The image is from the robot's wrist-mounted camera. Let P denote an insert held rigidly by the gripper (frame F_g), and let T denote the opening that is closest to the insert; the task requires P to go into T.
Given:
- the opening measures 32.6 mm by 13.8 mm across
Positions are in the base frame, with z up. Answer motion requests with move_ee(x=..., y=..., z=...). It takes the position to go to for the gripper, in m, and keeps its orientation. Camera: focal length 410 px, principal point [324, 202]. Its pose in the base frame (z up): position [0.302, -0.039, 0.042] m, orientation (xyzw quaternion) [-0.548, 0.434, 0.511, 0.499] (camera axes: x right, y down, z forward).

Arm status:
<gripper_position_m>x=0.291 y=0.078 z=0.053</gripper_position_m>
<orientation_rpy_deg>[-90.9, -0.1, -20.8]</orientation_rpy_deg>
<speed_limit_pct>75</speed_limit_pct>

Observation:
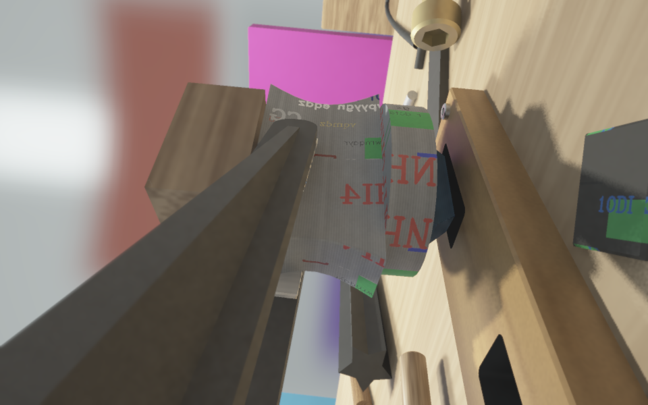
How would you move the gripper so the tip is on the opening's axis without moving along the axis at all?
move_ee(x=0.291, y=0.078, z=0.053)

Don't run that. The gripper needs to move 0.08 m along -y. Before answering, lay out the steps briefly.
Now at x=0.291 y=0.078 z=0.053
Move by x=0.000 y=-0.080 z=0.000
x: 0.291 + 0.000 = 0.291
y: 0.078 - 0.080 = -0.002
z: 0.053 + 0.000 = 0.053
Final answer: move_ee(x=0.291, y=-0.002, z=0.053)
